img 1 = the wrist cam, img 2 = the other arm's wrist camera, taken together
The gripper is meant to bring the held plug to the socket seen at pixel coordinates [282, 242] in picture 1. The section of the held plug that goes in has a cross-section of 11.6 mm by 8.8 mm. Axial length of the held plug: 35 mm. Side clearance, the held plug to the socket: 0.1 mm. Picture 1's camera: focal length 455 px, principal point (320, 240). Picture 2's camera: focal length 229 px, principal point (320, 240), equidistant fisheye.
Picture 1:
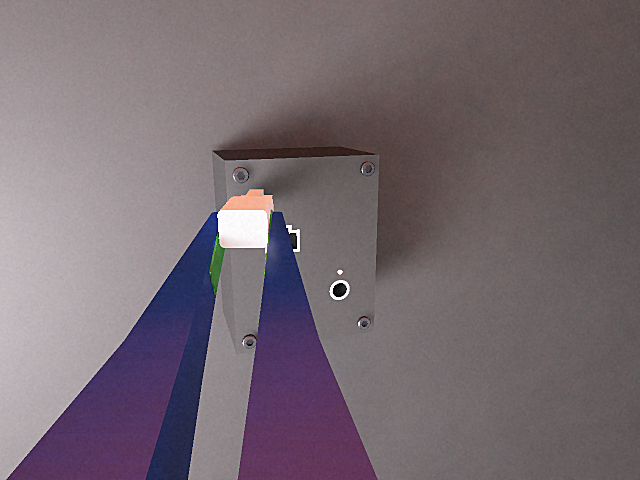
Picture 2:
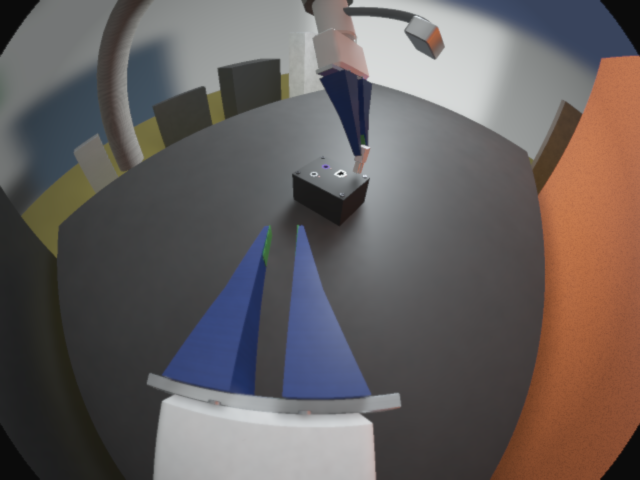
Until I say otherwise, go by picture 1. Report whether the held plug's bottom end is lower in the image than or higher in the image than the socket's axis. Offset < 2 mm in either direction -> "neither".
Higher

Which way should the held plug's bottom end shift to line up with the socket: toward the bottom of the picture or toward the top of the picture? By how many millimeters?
17 mm down

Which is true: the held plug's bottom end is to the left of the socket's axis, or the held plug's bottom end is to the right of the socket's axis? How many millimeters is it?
11 mm left

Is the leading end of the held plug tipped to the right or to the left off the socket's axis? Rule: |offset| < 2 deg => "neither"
Right

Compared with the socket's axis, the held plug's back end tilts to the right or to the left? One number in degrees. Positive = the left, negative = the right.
+18

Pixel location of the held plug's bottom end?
(257, 203)

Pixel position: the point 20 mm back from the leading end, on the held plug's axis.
(250, 216)

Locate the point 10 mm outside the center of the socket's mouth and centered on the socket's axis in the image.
(289, 249)

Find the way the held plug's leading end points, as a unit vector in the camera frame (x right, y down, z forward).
[-0.01, -0.29, 0.96]

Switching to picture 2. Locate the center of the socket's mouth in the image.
(340, 173)

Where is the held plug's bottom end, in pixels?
(356, 172)

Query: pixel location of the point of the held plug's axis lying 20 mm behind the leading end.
(361, 157)

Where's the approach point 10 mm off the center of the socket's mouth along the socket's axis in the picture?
(341, 167)

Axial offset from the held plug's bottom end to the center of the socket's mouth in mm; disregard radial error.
6 mm

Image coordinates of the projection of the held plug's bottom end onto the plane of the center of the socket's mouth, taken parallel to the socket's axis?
(356, 175)

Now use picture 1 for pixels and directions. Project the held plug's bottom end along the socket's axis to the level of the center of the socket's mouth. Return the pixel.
(254, 201)

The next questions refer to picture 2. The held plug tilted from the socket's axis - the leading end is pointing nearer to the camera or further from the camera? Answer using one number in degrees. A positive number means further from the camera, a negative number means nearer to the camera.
-17
